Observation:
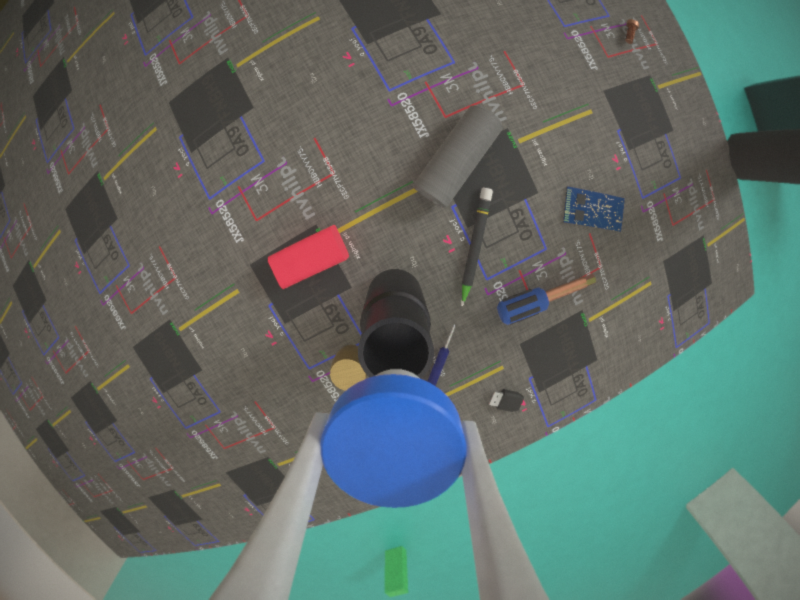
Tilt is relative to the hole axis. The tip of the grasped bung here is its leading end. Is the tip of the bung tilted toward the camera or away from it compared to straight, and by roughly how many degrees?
Away from the camera, 3.4°

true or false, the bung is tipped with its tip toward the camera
false

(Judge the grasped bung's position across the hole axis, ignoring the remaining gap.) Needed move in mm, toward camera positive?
1.6 mm

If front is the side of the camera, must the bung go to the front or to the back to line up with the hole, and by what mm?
To the front, 1.6 mm.

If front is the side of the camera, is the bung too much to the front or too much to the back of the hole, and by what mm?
Too much to the back, 1.6 mm.

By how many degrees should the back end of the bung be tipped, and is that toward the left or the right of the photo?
2.0°, toward the right.
